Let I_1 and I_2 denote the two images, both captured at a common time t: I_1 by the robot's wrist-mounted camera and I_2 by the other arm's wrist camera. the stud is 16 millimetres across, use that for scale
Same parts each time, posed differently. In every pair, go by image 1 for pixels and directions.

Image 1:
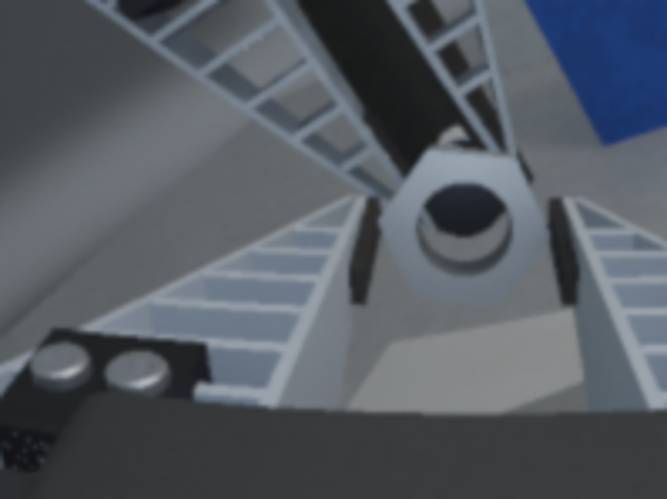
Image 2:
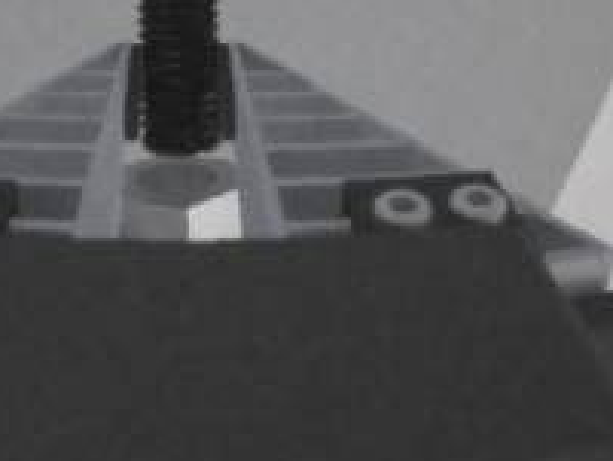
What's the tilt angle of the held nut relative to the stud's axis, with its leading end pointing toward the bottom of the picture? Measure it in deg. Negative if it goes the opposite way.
1
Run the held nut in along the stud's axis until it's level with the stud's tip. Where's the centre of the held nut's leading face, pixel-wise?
(464, 211)
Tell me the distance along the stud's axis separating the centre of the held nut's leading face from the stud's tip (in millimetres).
8.0

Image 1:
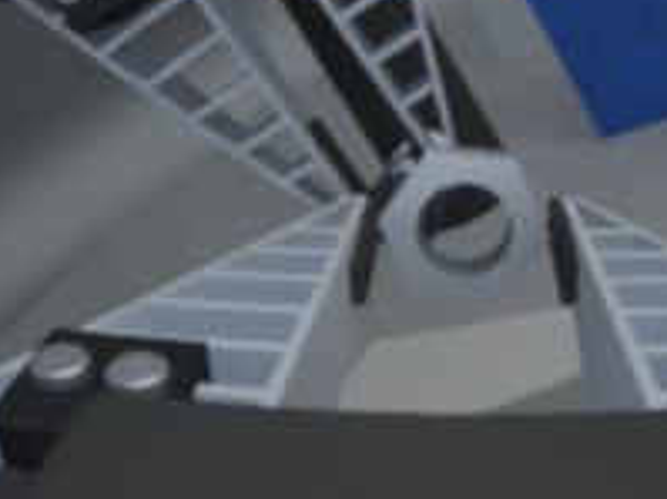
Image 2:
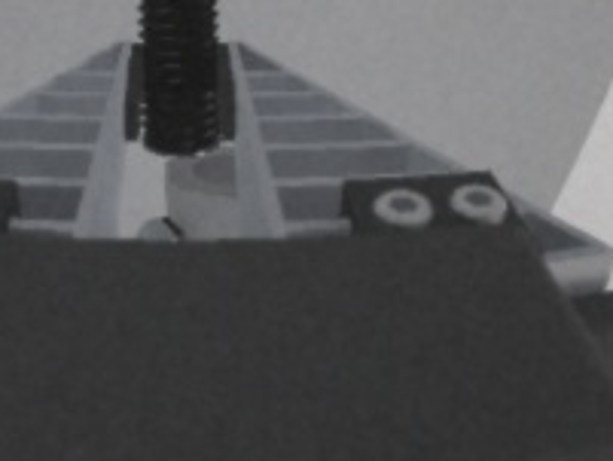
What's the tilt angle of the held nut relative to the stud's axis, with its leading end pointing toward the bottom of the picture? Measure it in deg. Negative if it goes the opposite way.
0
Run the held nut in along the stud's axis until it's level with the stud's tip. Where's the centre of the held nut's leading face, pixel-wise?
(464, 210)
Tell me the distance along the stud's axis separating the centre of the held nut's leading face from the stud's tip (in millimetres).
8.1

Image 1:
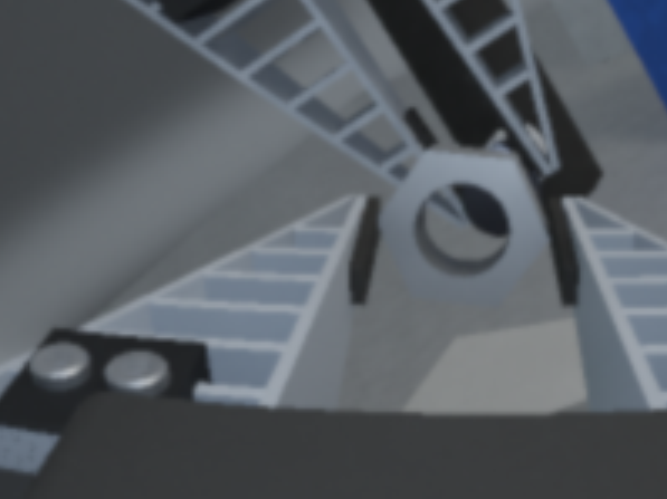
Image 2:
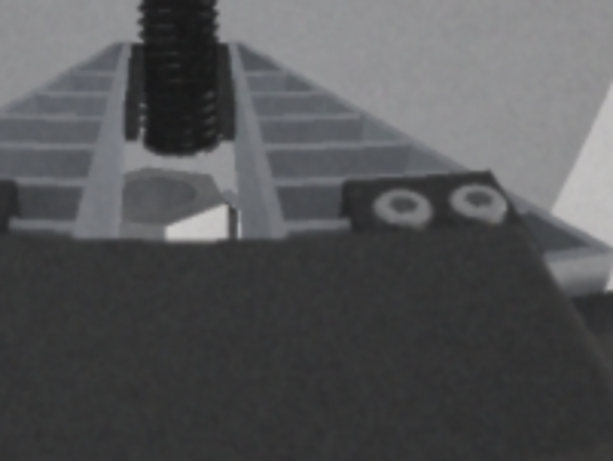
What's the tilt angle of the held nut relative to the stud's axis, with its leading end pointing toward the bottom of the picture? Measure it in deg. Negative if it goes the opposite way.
0
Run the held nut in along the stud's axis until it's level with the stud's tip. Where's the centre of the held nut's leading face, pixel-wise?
(473, 208)
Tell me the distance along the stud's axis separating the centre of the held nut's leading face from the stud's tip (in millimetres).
10.0

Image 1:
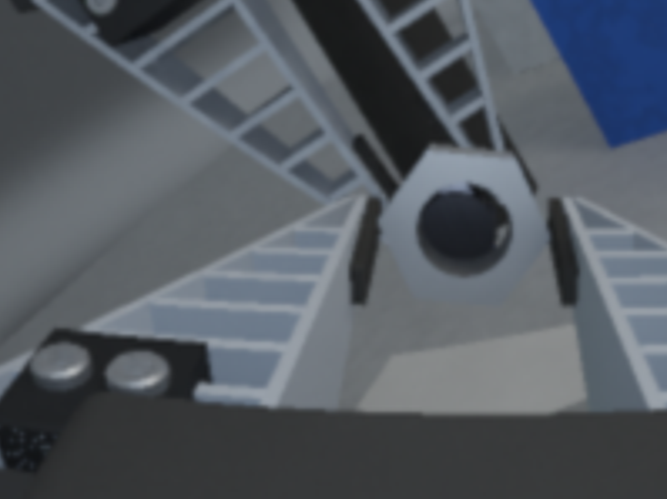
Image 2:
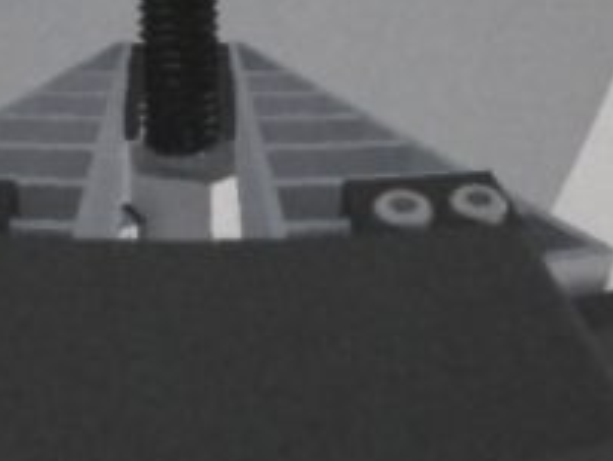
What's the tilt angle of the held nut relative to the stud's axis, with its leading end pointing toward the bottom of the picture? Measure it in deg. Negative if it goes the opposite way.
-1
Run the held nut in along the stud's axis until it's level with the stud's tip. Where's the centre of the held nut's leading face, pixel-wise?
(464, 215)
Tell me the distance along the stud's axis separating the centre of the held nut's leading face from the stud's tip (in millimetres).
1.4

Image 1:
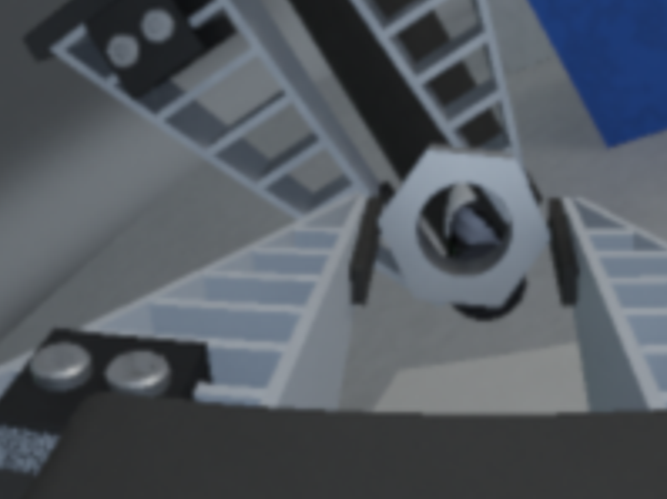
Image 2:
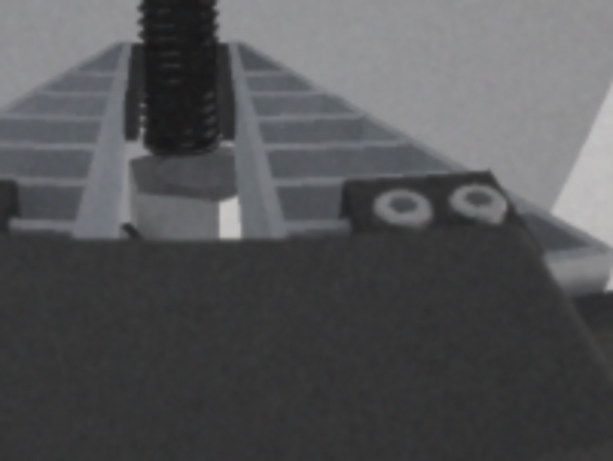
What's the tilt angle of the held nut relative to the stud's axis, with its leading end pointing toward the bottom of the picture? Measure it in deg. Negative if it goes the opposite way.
0
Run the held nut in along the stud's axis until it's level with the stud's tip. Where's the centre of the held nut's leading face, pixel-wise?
(464, 217)
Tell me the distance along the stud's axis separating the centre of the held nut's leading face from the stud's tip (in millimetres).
0.1
